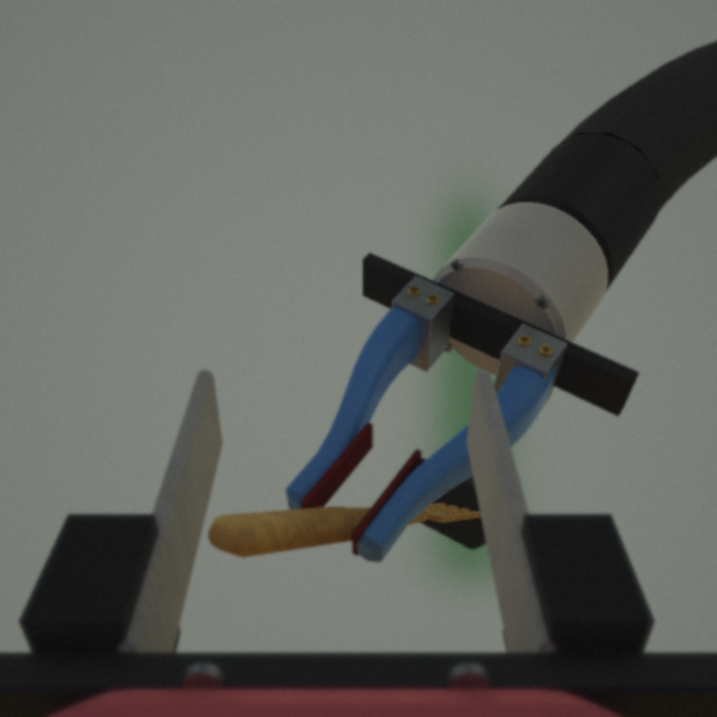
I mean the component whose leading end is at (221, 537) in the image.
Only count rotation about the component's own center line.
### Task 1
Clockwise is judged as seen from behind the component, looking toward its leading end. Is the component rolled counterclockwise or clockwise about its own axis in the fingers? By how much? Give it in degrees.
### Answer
clockwise, 18 deg
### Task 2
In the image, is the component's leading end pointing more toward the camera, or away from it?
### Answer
toward
